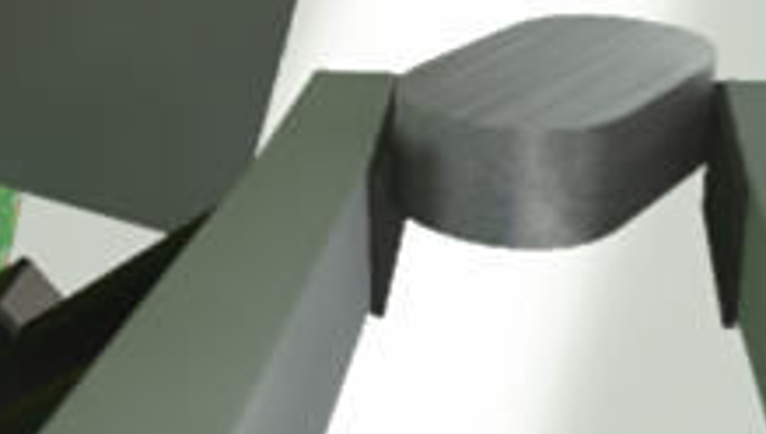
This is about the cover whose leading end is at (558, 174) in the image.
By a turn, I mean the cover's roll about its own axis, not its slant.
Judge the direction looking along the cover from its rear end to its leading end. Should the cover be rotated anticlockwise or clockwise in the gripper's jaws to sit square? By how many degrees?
anticlockwise, 28 degrees
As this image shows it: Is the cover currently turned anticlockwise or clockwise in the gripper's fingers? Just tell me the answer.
clockwise
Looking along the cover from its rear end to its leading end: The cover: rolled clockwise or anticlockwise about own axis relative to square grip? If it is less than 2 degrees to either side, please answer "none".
clockwise
